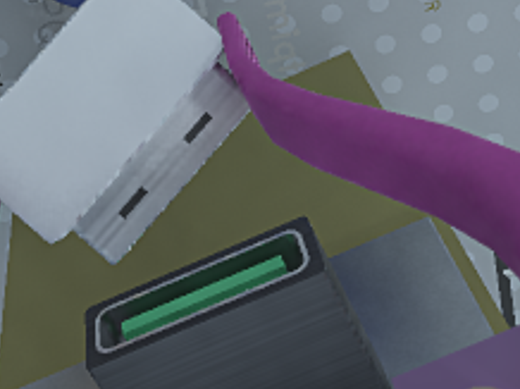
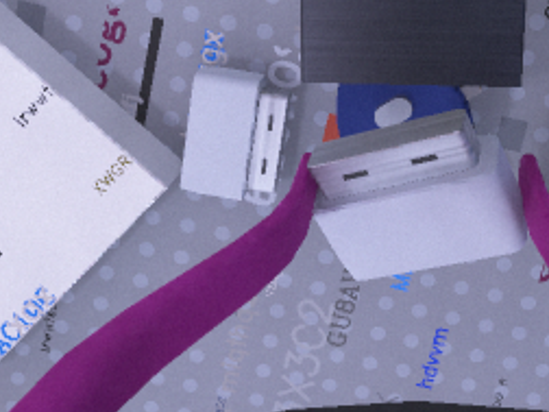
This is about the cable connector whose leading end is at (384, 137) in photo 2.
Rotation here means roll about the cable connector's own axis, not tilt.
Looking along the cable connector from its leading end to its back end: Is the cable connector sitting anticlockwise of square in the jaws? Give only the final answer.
No
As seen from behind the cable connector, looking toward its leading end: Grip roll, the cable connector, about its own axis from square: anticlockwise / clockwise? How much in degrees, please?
9° anticlockwise
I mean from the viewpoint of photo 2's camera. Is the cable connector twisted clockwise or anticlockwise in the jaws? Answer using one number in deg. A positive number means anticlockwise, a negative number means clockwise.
-9
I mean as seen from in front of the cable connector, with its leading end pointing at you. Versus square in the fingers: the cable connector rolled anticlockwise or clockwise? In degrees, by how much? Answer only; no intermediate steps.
9° clockwise
